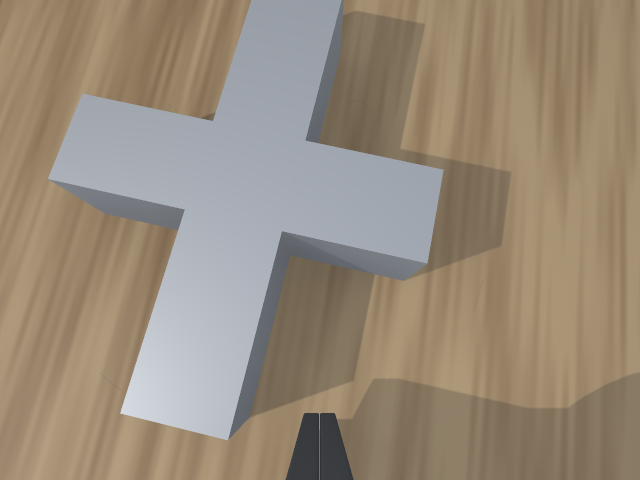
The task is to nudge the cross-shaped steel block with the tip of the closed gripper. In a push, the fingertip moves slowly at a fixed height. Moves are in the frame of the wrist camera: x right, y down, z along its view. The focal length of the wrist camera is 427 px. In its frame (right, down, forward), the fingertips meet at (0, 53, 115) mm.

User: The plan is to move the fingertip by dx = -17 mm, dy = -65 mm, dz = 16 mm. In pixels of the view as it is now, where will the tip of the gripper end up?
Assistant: (264, 199)

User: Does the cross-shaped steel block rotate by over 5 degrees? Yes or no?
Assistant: No

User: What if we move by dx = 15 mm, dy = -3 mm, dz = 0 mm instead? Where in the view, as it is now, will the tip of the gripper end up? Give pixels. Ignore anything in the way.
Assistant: (374, 424)
